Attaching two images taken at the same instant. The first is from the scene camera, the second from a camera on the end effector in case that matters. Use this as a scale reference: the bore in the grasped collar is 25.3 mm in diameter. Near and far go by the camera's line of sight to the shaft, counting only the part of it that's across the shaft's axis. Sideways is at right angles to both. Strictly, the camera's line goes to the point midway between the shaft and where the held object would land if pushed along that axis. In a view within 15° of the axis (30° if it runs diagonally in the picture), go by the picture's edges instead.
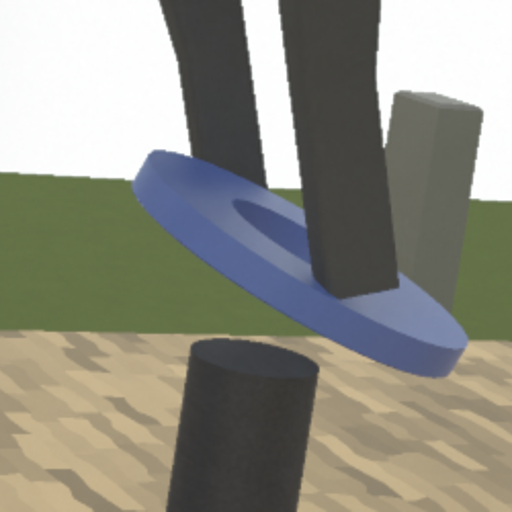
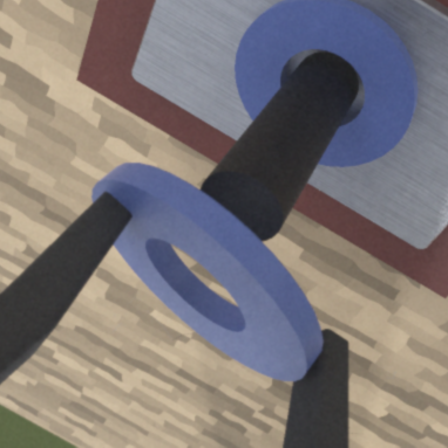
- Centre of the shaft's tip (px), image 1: (254, 357)
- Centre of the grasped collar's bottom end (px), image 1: (289, 274)
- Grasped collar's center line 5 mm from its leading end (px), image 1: (306, 245)
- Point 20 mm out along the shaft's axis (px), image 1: (275, 223)
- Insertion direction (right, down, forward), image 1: [-0.14, 0.99, 0.09]
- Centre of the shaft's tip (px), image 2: (240, 207)
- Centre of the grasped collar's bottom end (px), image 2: (213, 266)
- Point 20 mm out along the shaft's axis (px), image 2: (192, 278)
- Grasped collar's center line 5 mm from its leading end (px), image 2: (194, 285)
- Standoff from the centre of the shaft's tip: 0.012 m
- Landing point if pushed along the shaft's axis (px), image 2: (240, 225)
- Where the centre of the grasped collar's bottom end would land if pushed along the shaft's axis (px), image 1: (277, 354)
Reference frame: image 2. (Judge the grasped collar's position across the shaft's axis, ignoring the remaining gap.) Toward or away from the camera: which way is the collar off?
Away from the camera
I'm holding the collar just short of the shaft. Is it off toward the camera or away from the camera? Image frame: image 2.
It's off away from the camera.
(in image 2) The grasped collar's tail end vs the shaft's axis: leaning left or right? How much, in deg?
10 deg left
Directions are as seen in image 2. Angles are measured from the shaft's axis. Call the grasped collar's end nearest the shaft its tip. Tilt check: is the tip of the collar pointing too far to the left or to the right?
right
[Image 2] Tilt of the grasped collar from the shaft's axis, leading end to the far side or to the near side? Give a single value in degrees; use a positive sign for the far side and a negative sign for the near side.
-19
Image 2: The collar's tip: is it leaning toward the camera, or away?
toward
